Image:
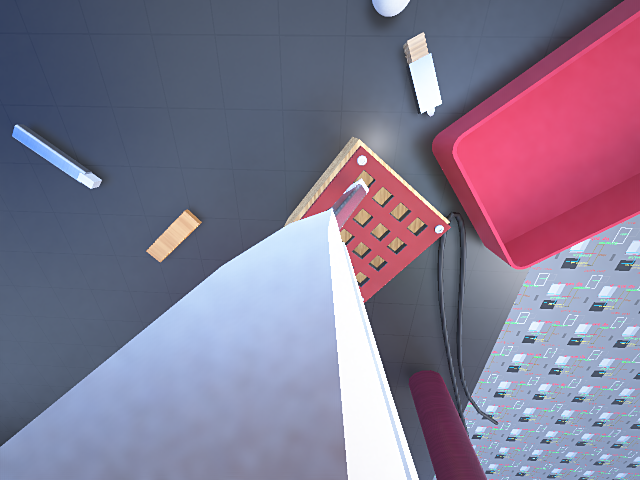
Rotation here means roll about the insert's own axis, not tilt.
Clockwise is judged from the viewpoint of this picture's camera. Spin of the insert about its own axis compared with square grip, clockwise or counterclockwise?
counterclockwise
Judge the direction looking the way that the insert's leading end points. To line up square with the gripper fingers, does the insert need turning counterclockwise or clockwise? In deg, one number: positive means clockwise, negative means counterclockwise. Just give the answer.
+18
